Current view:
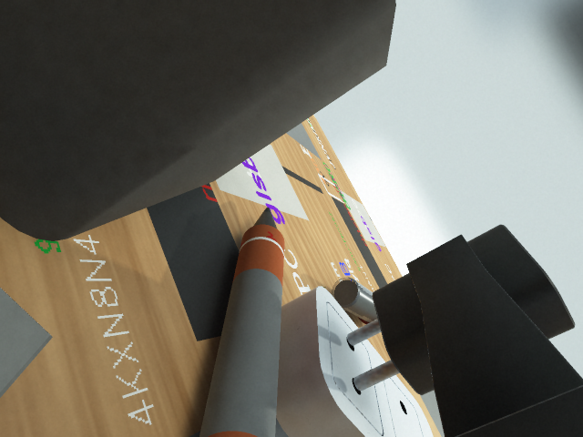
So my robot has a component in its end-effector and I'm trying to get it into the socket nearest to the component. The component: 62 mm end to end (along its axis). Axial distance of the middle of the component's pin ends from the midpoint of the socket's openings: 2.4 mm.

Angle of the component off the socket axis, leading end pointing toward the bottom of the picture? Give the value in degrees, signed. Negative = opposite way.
1
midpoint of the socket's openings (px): x=353, y=363
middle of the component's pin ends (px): x=352, y=361
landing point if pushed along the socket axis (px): x=346, y=364
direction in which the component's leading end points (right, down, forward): [-0.82, 0.51, 0.27]
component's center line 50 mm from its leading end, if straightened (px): x=498, y=292
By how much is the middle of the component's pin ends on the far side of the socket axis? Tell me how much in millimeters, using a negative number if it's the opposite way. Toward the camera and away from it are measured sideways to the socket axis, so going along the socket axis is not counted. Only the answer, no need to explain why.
-7
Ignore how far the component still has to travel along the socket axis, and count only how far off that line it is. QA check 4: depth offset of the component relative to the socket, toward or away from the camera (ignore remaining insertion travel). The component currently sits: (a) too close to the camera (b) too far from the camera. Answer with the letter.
a
